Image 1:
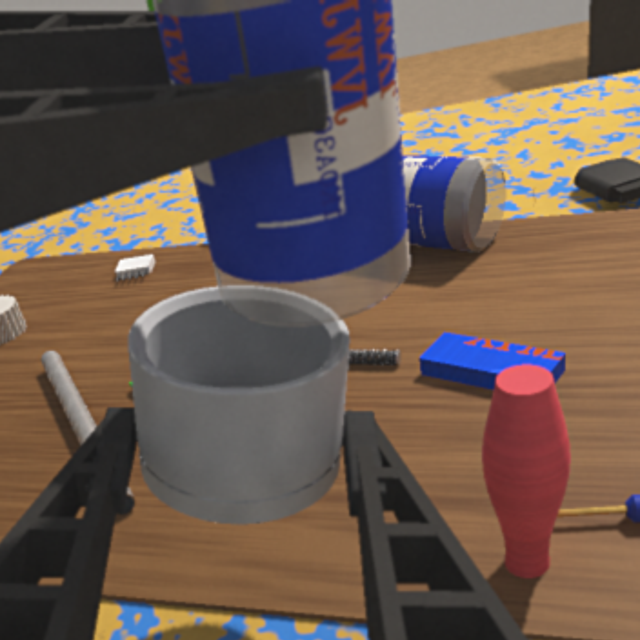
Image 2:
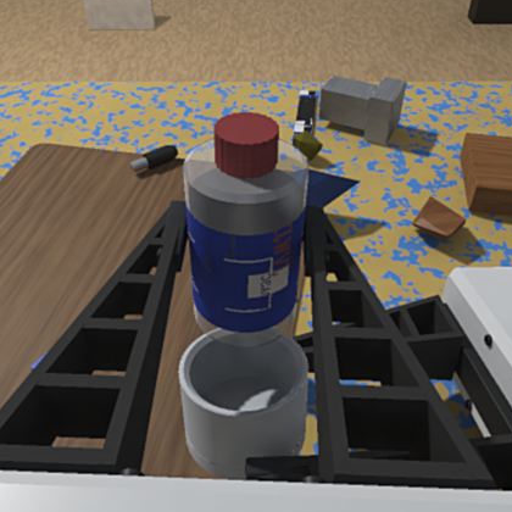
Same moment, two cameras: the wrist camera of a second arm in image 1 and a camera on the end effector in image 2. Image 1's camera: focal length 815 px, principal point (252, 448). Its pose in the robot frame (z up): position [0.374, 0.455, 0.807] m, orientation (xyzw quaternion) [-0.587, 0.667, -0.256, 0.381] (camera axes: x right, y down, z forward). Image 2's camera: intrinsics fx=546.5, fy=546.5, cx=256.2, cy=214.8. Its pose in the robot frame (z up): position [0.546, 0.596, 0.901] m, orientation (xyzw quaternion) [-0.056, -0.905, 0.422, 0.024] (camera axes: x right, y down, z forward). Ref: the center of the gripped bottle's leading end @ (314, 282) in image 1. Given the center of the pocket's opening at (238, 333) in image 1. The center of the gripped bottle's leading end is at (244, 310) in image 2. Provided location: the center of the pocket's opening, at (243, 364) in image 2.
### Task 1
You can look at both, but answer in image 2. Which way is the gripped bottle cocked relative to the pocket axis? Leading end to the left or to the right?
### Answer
left

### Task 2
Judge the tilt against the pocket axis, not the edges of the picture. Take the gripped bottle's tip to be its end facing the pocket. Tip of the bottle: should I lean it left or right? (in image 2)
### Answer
Right.

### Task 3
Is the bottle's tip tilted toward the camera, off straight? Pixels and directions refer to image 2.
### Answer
No.

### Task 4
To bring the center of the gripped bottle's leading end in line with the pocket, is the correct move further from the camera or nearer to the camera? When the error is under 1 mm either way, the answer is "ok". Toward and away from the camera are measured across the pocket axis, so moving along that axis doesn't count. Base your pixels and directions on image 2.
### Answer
nearer

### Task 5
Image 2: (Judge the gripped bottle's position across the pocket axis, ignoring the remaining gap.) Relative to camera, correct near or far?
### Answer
Near

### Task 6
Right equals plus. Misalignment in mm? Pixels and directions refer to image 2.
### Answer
1.3 mm

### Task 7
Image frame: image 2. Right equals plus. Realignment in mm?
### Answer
-1.3 mm
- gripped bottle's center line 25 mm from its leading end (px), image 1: (296, 166)
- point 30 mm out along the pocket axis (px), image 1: (237, 201)
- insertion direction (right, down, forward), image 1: [0.00, 0.80, 0.60]
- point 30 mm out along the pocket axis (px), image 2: (241, 301)
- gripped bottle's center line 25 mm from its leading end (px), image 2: (245, 264)
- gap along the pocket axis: 13.3 mm
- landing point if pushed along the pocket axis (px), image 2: (245, 336)
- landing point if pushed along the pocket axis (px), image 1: (311, 337)

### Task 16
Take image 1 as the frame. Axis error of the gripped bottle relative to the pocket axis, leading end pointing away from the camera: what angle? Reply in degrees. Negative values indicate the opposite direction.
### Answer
1
